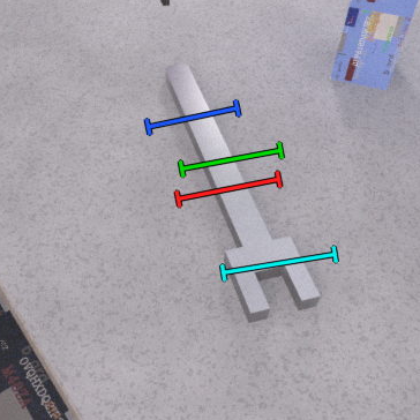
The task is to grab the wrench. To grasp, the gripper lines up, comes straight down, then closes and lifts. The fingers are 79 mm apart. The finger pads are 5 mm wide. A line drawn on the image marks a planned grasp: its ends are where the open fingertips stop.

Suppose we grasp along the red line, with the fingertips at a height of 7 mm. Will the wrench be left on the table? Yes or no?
No
